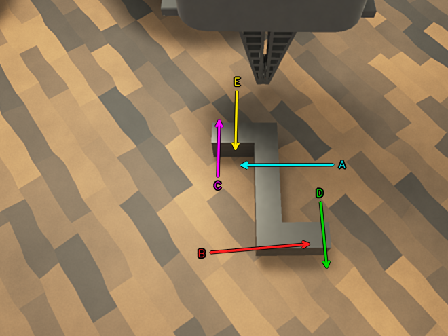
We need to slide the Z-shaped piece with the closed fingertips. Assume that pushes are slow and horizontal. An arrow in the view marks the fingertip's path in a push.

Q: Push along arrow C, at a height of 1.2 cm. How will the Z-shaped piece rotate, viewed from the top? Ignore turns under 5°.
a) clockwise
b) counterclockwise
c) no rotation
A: a
